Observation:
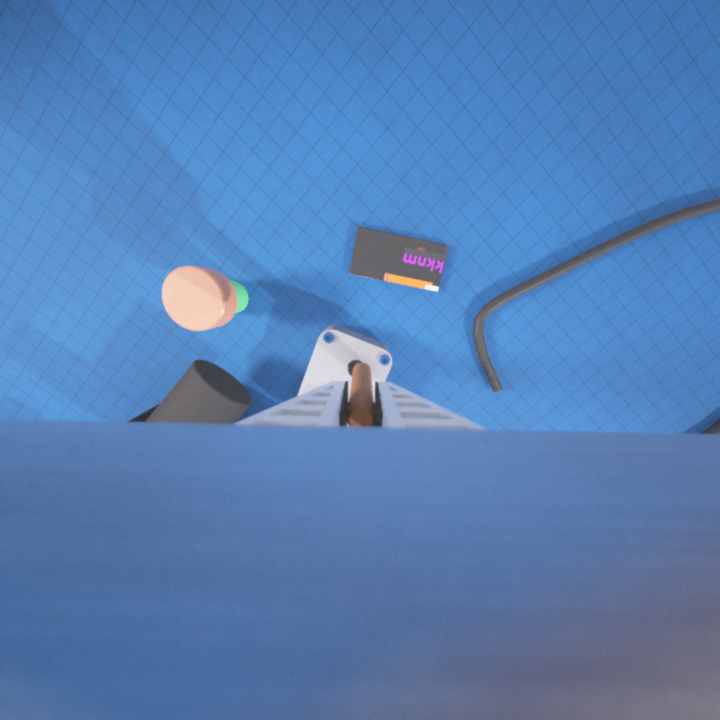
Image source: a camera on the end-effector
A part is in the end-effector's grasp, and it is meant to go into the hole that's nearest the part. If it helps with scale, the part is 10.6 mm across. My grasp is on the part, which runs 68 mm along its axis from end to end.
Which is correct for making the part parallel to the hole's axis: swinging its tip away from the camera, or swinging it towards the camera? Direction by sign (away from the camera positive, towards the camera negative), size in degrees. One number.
0

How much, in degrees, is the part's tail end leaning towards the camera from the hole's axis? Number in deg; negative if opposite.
0

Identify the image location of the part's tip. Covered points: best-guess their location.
[361, 370]

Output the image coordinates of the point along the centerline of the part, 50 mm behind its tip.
[361, 402]

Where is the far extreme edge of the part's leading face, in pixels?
[361, 377]

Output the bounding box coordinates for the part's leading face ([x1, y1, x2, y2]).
[354, 363, 369, 377]

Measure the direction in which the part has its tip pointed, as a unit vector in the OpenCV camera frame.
[0.01, -0.27, 0.96]

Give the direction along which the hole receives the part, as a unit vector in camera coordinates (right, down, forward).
[0.01, -0.27, 0.96]

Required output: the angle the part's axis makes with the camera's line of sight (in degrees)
15°

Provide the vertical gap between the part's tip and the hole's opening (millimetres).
4.3 mm

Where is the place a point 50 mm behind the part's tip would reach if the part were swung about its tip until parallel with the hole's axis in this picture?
[361, 402]

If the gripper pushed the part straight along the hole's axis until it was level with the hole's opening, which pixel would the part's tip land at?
[361, 368]
